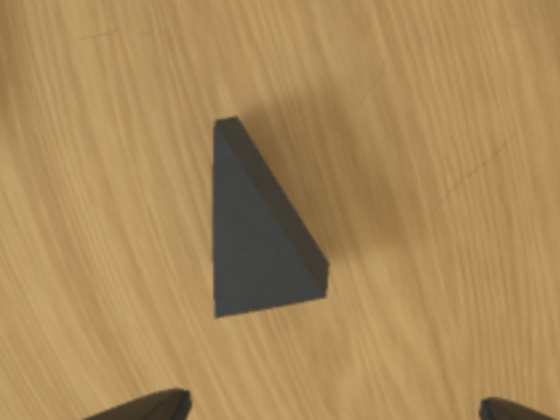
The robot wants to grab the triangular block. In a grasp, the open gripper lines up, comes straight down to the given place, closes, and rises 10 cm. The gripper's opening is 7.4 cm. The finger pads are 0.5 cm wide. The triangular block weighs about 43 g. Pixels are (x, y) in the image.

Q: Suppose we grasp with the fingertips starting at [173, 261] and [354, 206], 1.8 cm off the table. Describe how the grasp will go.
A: It's held firmly, and lifts cleanly.
